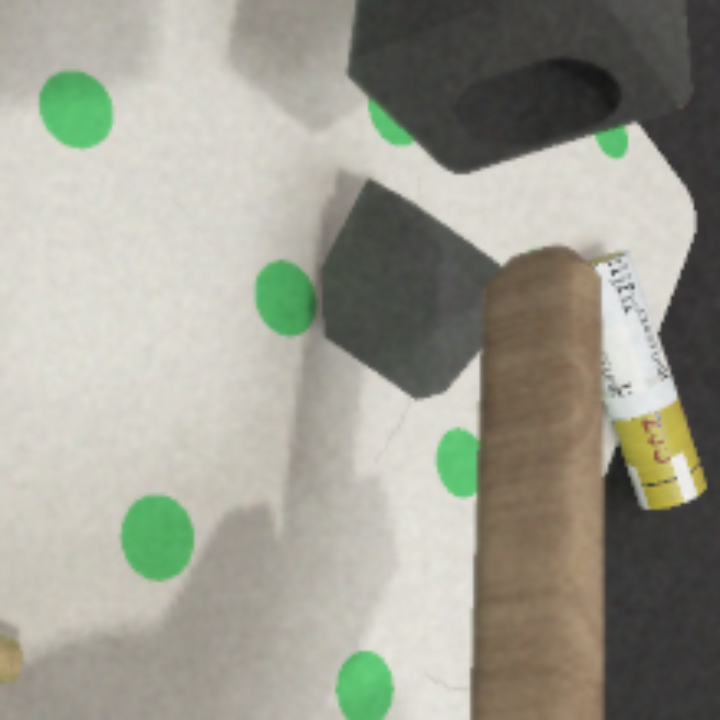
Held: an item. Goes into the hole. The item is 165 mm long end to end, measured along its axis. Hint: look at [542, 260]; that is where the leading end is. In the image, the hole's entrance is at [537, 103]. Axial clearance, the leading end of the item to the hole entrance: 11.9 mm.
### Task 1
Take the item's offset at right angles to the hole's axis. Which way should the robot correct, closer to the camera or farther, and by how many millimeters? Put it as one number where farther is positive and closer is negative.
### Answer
-17.3 mm

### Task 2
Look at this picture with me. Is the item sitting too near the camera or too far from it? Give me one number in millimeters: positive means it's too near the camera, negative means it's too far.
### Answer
-17.3 mm
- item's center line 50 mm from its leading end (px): [537, 635]
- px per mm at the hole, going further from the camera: 5.2
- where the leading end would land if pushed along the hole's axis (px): [543, 186]
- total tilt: 0.0°
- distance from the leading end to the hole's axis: 17.4 mm
